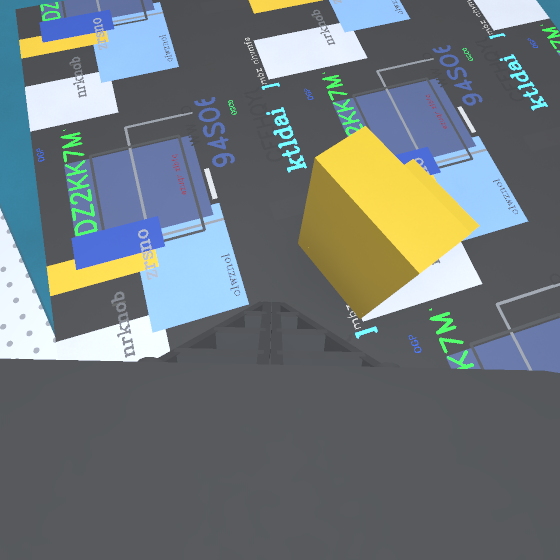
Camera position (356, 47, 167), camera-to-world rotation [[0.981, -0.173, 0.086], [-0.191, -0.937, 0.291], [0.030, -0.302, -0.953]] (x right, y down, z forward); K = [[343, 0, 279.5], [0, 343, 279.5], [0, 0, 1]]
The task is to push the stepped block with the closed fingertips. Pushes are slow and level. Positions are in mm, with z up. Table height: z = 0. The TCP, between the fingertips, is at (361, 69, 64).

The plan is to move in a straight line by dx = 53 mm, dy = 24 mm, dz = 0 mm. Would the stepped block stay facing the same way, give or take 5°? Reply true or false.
false

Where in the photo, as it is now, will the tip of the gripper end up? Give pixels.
(412, 211)

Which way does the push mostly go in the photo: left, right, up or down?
right

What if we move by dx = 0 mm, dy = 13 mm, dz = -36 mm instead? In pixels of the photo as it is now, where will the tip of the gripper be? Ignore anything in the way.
(265, 297)

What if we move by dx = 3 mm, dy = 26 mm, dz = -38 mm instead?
(266, 270)

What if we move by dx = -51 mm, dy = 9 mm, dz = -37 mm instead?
(142, 331)

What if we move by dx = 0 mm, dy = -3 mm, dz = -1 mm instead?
(273, 319)

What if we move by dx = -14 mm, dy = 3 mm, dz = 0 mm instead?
(223, 306)

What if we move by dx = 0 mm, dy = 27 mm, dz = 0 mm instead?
(256, 229)

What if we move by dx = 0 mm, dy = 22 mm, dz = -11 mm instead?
(259, 256)

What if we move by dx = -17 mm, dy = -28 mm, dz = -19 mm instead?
(235, 414)
